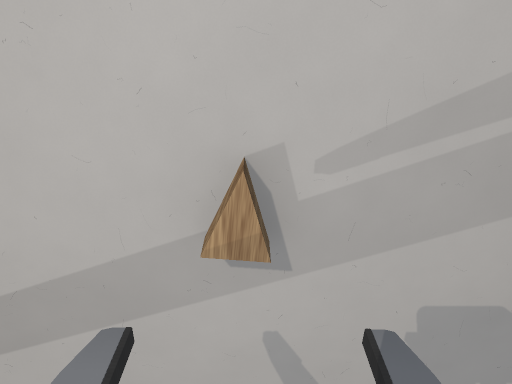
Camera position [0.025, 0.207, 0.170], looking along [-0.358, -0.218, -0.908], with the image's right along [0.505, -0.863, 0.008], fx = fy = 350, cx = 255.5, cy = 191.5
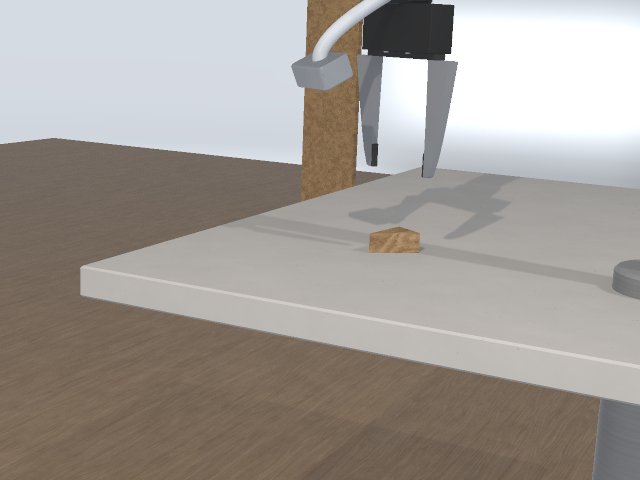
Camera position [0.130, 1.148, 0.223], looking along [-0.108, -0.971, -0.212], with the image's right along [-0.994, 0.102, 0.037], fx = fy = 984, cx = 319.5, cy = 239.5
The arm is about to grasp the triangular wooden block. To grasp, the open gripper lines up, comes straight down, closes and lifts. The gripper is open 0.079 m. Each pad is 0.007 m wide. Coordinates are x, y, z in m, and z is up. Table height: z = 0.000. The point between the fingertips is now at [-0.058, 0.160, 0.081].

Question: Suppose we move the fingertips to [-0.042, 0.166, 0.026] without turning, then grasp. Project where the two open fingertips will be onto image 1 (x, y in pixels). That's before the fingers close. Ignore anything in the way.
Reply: [173, 212] and [341, 214]

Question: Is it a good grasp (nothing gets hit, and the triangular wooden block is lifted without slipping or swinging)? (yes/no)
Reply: no
